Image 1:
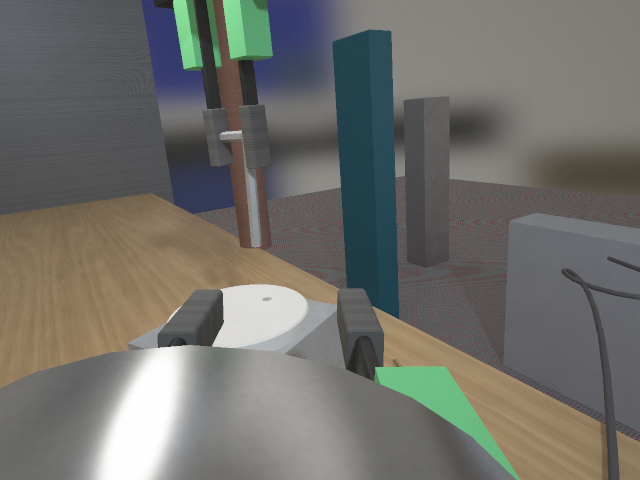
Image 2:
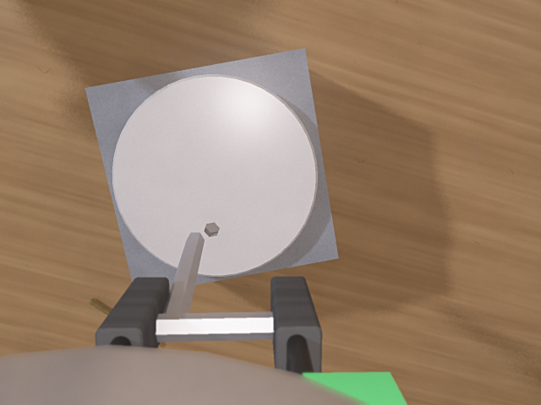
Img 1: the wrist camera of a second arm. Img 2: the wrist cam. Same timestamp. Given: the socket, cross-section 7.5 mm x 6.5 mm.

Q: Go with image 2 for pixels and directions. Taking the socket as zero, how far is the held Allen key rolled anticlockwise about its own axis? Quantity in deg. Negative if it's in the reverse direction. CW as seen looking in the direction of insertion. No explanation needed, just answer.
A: -10

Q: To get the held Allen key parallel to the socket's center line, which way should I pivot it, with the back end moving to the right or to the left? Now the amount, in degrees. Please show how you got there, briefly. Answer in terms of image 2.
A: Leading end at (195, 239)
50 mm back along its center line: (181, 292)
If it were straight, that would be at (178, 284)
The difference has a component of 2.7 px to the right
At about 3.49 px/mm, that's 2.7 / 3.49 = 0.8 mm
Its back end leans asin(0.8 / 50) = 1° that way, so its leading end points to the left
So: left, 1 deg

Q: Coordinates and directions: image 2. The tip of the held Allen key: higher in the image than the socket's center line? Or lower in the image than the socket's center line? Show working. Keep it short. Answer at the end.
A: Leading end at (195, 239), socket at (211, 229)
Gap along the axis ≈ 41.2 mm
Pushed straight in, it lands at (204, 216)
Its miss has a component of 13.5 px toward the top of the picture
Scale that way ≈ 2.12 px/mm
Offset = 13.5 / 2.12 = 6.4 mm
So: higher

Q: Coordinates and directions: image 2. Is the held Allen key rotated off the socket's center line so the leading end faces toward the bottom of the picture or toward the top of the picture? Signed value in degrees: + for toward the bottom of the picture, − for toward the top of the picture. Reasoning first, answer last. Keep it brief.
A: Leading end at (195, 239)
50 mm back along its center line: (181, 292)
If it were straight, that would be at (178, 284)
The difference has a component of 7.8 px toward the bottom of the picture
At about 3.29 px/mm, that's 7.8 / 3.29 = 2.4 mm
Its back end leans asin(2.4 / 50) = 3° that way, so its leading end points toward the top of the picture
So: -3
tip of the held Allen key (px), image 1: (256, 246)
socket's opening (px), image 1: (267, 299)
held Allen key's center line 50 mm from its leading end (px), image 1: (250, 170)
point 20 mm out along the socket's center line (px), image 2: (208, 241)
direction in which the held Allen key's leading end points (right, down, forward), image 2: [-0.06, -0.24, 0.97]
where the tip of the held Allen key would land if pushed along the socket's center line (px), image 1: (263, 303)
